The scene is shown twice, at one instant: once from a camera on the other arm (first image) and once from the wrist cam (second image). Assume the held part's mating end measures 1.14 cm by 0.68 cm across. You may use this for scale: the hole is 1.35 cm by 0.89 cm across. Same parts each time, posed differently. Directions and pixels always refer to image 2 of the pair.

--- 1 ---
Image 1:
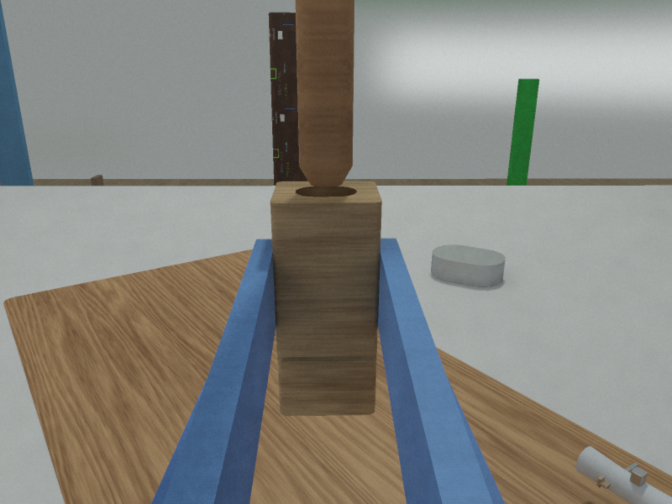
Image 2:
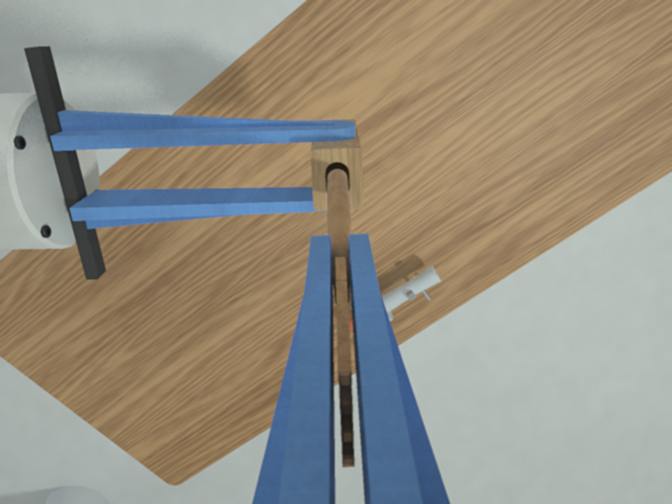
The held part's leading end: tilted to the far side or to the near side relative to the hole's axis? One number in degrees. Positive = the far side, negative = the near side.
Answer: 0
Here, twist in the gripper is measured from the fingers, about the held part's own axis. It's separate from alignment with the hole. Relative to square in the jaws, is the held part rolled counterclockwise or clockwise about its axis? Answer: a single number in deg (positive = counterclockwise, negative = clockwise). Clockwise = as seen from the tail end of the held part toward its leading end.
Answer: 0
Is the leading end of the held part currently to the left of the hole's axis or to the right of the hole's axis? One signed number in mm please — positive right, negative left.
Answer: 0.0
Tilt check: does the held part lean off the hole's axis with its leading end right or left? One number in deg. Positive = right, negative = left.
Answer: 0
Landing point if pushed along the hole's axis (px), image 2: (337, 180)
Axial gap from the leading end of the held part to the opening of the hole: 1.6 mm

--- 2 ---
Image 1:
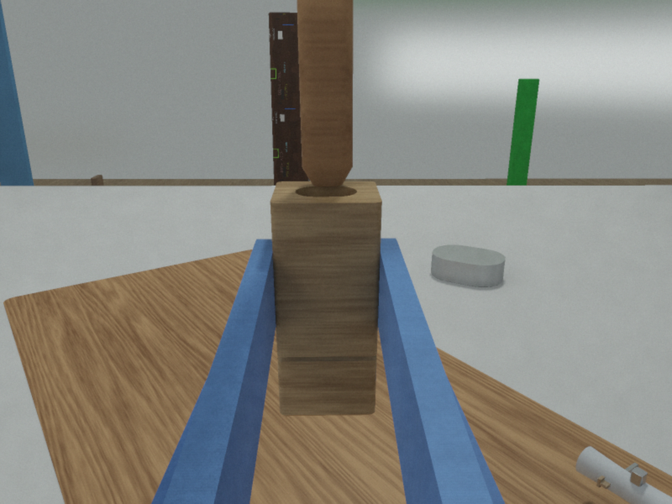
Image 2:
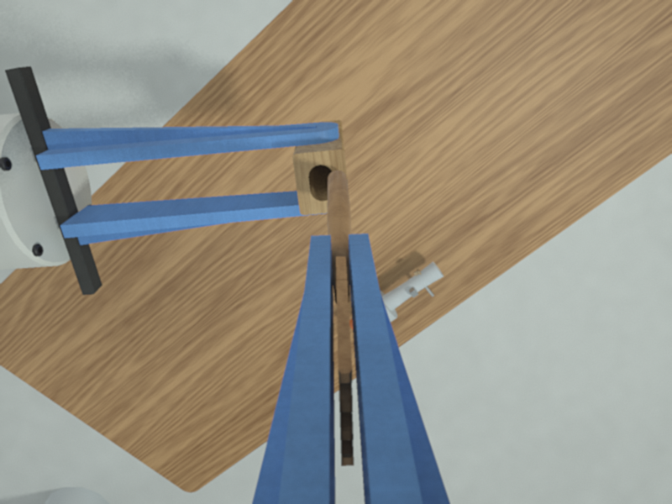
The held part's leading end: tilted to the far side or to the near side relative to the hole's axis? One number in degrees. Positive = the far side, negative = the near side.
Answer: 1
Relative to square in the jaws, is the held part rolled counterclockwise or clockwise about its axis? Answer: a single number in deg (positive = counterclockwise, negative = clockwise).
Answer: -1
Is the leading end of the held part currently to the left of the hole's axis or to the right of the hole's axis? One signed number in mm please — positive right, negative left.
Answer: 5.7
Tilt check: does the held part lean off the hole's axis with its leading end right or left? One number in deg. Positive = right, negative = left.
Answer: 0
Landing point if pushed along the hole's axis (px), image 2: (337, 182)
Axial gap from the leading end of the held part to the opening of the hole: 0.2 mm

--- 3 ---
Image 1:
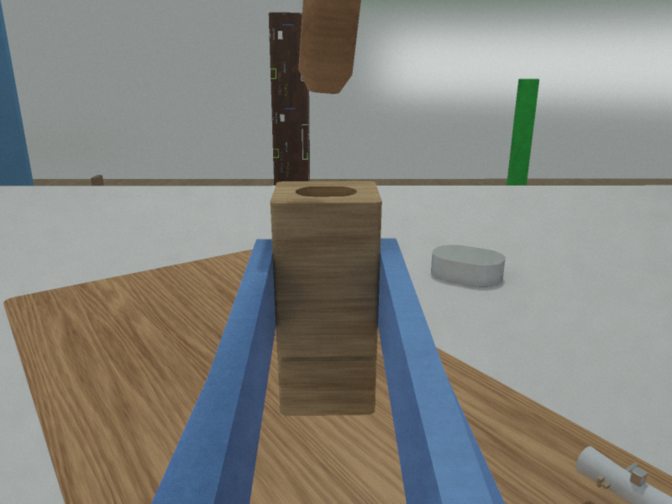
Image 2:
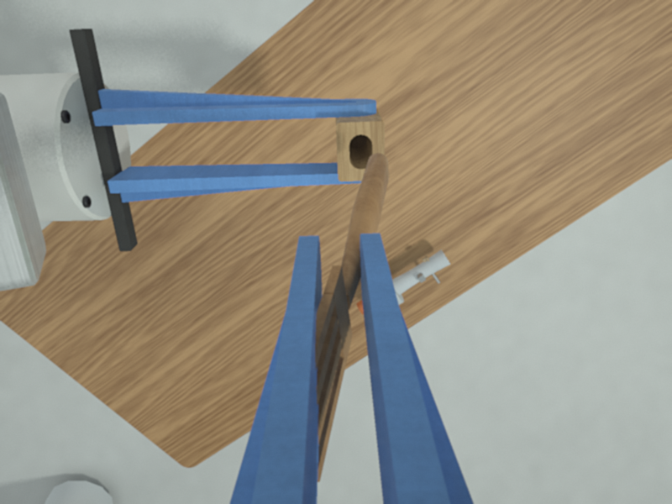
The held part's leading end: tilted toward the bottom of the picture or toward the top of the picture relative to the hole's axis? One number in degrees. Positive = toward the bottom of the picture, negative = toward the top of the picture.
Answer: -6
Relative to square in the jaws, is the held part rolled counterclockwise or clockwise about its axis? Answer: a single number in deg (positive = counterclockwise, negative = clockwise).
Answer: 6
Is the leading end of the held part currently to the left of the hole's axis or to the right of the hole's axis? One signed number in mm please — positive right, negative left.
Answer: 5.5
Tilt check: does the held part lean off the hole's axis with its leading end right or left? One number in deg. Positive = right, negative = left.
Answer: 10
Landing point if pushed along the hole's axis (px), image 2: (375, 150)
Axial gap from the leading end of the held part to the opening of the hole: 20.6 mm

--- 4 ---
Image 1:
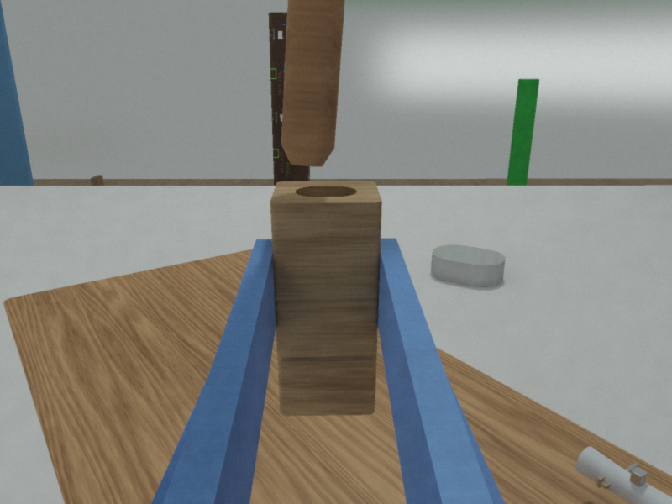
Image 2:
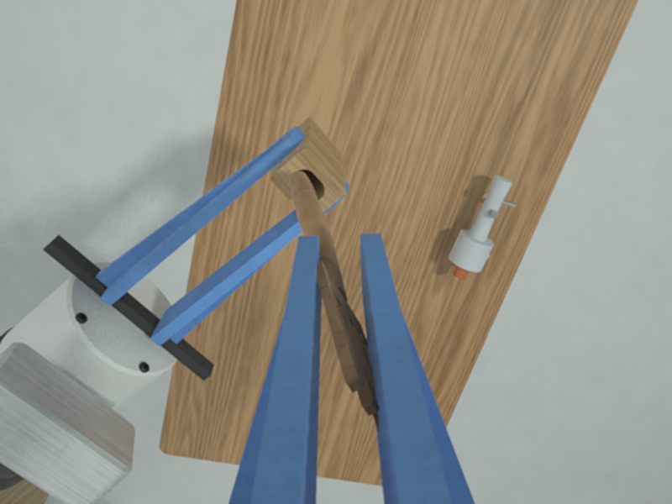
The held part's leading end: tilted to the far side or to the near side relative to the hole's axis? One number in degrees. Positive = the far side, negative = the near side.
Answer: 2
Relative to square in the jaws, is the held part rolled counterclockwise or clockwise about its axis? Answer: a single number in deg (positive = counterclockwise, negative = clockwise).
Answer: 26
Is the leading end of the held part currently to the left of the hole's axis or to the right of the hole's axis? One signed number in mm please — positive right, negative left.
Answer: -3.0
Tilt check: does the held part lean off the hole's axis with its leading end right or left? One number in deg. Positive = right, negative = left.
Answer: -8
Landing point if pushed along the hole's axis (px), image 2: (300, 177)
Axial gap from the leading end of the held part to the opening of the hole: 5.8 mm
